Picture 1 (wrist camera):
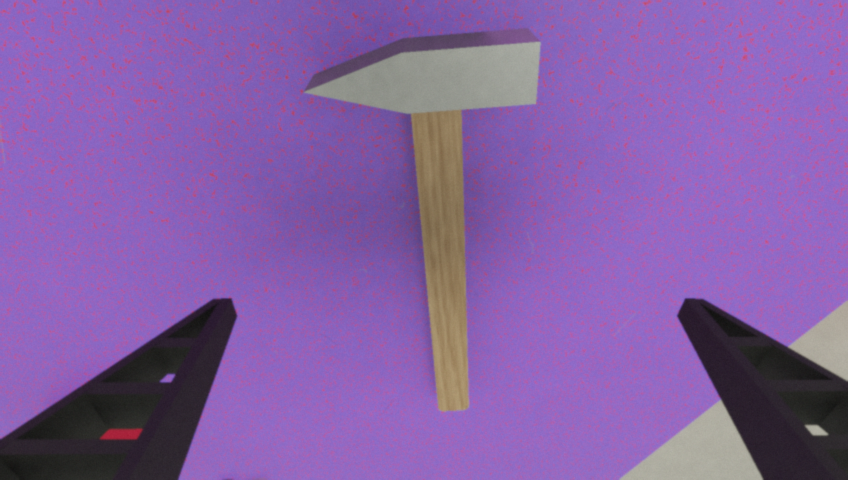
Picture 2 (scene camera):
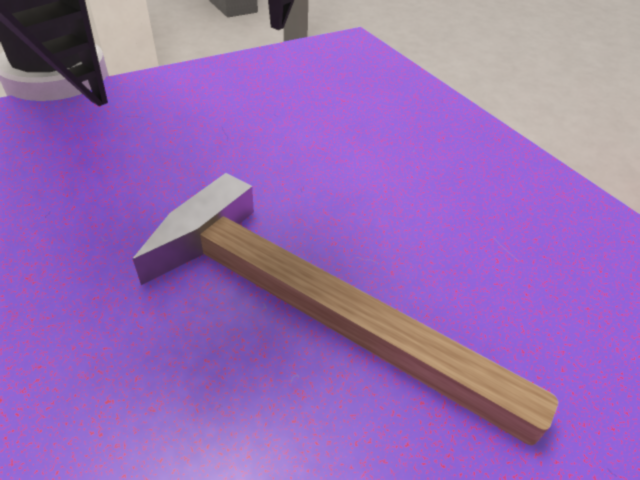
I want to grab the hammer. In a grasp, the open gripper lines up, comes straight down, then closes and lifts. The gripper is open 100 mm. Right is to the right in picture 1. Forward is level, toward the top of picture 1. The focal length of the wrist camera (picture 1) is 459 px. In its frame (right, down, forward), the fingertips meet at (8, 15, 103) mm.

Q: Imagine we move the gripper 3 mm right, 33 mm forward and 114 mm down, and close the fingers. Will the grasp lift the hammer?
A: No.

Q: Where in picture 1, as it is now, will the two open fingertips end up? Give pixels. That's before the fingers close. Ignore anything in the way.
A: (317, 31) and (579, 34)

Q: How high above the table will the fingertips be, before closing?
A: 10 mm

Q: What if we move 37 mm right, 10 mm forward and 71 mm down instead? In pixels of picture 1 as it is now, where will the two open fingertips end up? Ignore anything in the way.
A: (406, 134) and (701, 136)

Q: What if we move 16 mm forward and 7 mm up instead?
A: (202, 271) and (724, 272)

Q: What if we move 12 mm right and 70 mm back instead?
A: (327, 468) and (644, 465)
